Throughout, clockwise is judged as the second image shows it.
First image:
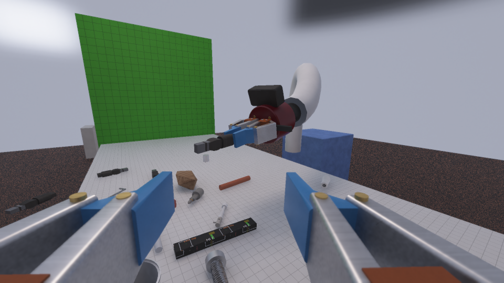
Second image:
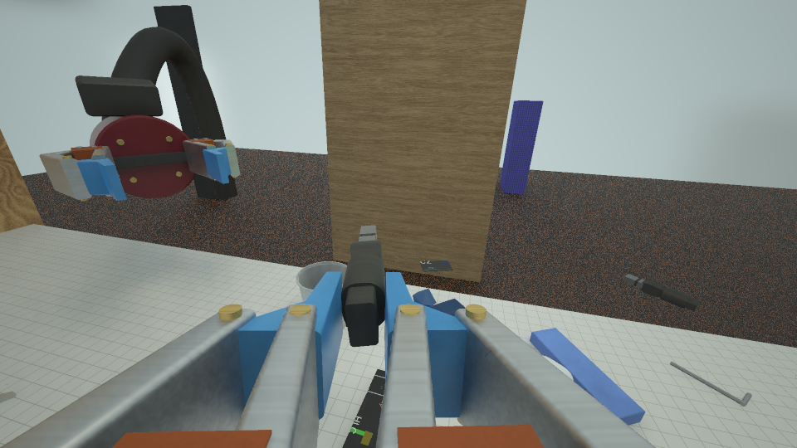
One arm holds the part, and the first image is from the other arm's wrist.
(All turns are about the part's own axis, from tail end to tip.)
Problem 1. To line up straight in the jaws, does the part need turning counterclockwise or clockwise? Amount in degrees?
5° clockwise
